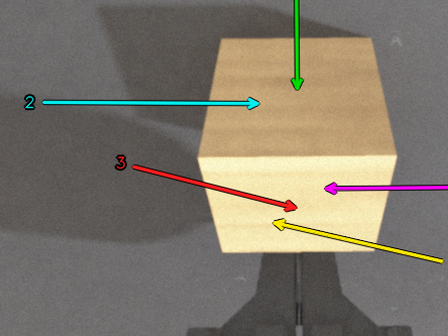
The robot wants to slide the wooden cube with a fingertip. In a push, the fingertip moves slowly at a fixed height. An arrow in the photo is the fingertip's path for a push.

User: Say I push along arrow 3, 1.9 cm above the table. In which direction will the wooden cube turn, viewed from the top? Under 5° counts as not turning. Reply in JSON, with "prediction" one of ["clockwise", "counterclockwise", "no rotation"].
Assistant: {"prediction": "counterclockwise"}
